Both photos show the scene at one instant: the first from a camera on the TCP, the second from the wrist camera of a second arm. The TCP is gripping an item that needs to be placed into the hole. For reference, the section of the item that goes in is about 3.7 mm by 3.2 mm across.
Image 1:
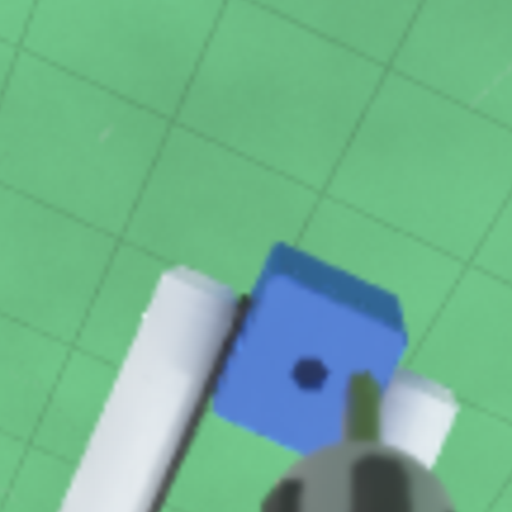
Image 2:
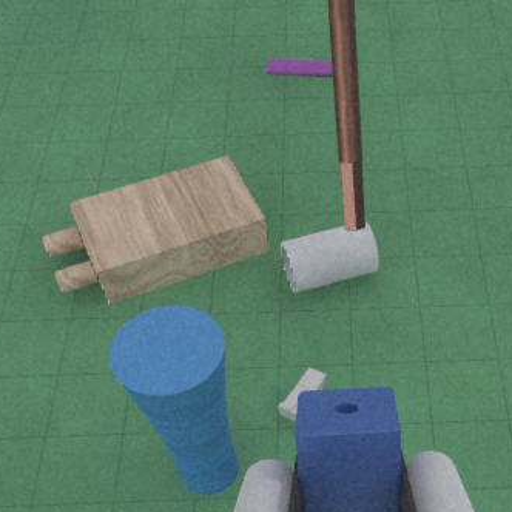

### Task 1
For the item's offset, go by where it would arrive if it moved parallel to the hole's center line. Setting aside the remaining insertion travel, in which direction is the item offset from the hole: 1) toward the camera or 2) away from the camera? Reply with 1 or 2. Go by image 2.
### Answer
2
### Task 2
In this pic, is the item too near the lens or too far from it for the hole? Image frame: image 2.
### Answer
Too far
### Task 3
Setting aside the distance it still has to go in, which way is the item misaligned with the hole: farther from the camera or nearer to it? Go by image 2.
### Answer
Farther
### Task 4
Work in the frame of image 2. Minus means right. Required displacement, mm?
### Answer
2.7 mm
